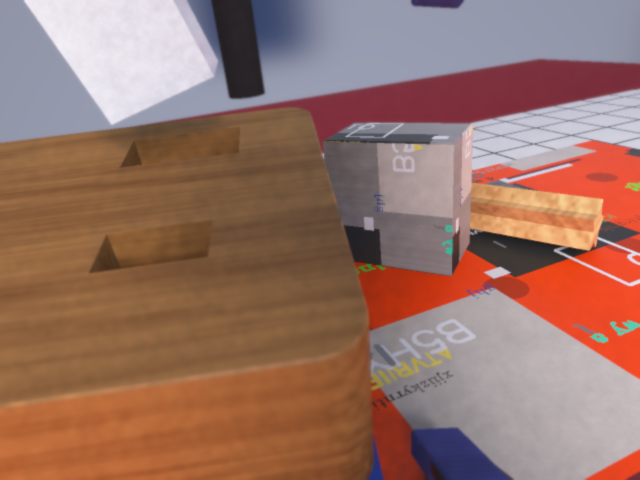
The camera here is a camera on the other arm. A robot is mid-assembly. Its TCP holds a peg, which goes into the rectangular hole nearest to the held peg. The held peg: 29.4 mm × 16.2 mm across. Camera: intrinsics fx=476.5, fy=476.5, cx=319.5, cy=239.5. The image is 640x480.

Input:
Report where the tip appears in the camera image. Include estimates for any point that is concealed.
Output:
[166, 91]

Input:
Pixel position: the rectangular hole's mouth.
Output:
[183, 146]

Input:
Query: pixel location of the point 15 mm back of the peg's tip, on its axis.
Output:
[133, 36]

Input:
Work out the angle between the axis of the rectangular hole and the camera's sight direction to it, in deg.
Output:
69

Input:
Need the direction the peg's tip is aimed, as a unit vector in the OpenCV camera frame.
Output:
[0.38, 0.75, 0.55]

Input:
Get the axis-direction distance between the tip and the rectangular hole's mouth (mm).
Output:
17.2

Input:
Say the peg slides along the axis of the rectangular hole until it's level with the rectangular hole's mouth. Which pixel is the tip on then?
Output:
[183, 151]

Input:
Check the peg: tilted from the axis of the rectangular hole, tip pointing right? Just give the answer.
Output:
Yes

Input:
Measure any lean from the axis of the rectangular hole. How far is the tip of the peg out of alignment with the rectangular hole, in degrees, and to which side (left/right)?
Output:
17 degrees, right

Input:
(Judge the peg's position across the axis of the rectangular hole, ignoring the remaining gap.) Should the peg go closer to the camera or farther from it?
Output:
Farther

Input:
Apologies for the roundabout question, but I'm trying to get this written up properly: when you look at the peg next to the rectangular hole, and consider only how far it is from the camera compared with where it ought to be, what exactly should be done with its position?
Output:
Move it farther from the camera

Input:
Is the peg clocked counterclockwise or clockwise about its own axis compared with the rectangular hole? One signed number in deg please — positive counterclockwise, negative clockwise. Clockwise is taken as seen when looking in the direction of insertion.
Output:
0
